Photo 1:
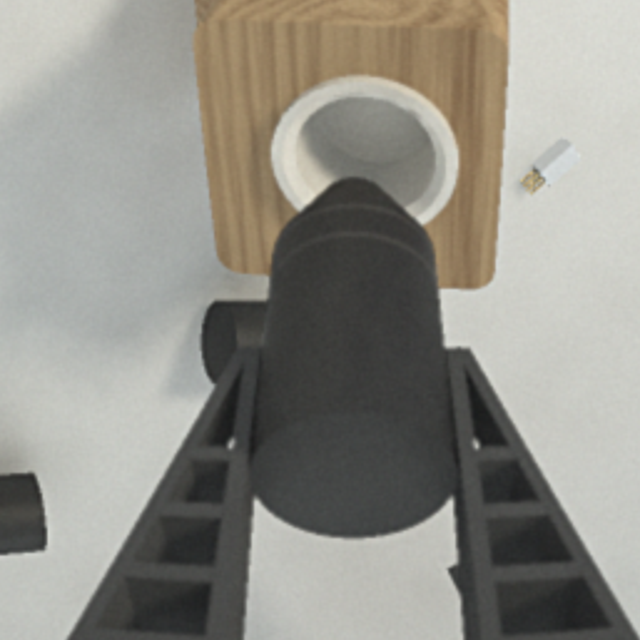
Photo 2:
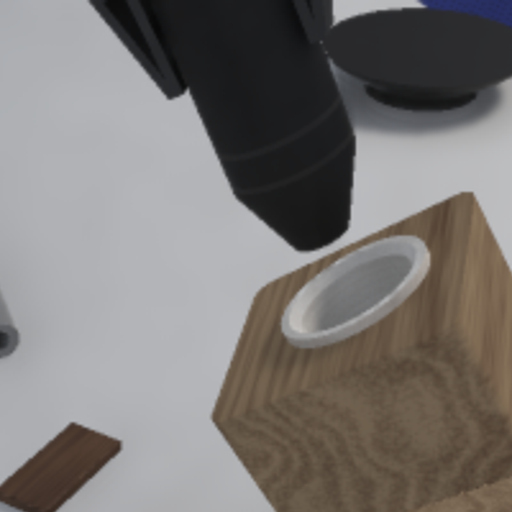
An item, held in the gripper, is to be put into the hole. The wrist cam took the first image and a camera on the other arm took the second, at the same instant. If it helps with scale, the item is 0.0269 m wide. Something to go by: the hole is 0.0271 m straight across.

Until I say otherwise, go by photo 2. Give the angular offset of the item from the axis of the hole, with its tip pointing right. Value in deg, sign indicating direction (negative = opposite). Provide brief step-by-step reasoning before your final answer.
Tip at [321, 235]
30 mm back along its center line: [268, 101]
If it were straight, that would be at [250, 110]
The difference has a component of 20.3 px right
At about 5.22 px/mm, that's 20.3 / 5.22 = 3.9 mm
Its back end leans asin(3.9 / 30) = 7° that way, so its tip points left
Answer: -7
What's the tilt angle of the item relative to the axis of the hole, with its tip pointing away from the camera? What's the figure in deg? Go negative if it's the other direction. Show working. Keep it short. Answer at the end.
Tip at [321, 235]
30 mm back along its center line: [268, 101]
If it were straight, that would be at [250, 110]
The difference has a component of 1.7 px toward the camera
At about 1.23 px/mm, that's 1.7 / 1.23 = 1.4 mm
Its back end leans asin(1.4 / 30) = 3° that way, so its tip points away from the camera
Answer: +3
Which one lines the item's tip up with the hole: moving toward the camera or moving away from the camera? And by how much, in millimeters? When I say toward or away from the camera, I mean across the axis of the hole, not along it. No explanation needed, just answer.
0.0 mm
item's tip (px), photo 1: [353, 206]
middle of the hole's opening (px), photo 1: [363, 164]
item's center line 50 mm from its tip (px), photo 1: [353, 415]
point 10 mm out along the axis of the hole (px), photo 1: [356, 194]
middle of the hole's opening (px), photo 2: [351, 286]
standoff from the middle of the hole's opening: 13.5 mm
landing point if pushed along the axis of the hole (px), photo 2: [351, 286]
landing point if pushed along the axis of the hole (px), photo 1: [363, 164]
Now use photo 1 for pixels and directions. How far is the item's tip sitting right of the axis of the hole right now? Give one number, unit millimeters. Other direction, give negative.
0.0
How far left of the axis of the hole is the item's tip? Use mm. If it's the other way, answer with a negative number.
0.0
